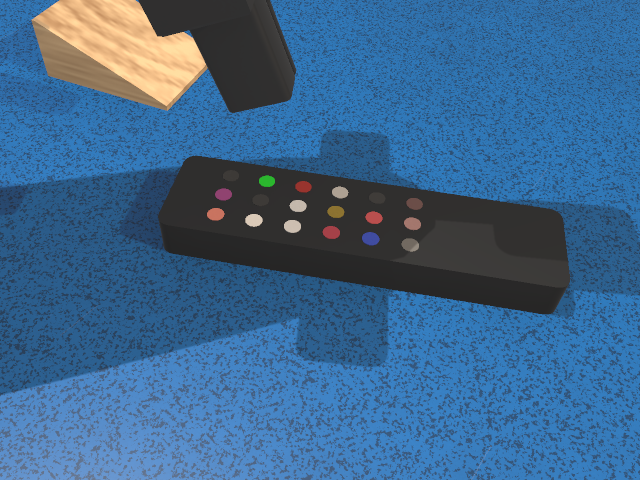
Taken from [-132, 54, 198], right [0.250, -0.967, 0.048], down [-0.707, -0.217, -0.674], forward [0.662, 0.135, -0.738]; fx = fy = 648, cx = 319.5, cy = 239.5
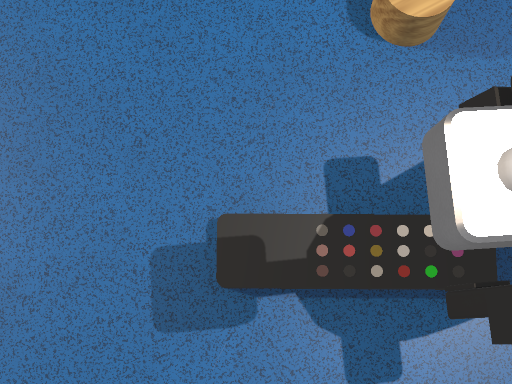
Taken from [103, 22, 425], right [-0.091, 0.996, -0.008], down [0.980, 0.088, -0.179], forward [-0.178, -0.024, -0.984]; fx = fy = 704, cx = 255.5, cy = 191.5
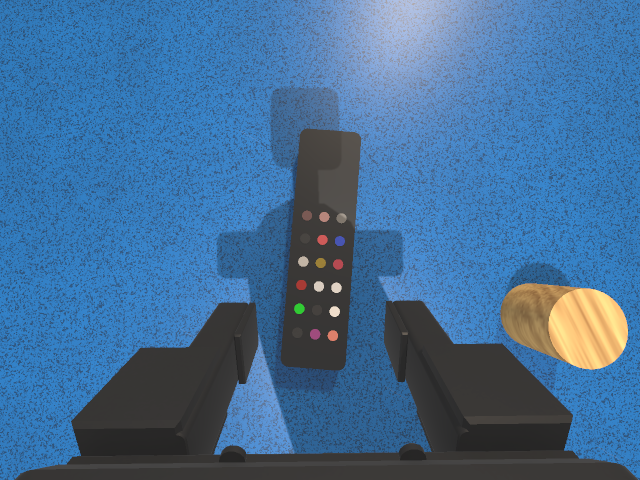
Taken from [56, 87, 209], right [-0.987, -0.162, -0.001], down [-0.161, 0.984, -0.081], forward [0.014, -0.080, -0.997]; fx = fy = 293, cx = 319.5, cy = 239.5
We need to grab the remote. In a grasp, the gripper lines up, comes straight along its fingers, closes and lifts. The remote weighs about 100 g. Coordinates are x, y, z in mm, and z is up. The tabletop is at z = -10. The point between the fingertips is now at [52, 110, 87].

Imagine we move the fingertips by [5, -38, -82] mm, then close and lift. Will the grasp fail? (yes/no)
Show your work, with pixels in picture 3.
Open fingertips: [285, 243] and [359, 243]
Their height above the table: 15 mm
Way in: clear.
The fingers overlap it by 6 mm from their tips.
Width at the pads: 44 mm
Once gripped, the pads press on it about 10° from head-on.
Weight: about 100 g
Center of mass: [322, 246]
The pads can hold that.
Answer: no

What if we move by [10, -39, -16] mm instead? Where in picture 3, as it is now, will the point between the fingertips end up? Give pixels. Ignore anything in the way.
[313, 229]

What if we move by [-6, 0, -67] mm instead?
[330, 303]

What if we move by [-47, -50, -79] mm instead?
[400, 238]

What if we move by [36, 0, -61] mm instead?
[262, 292]
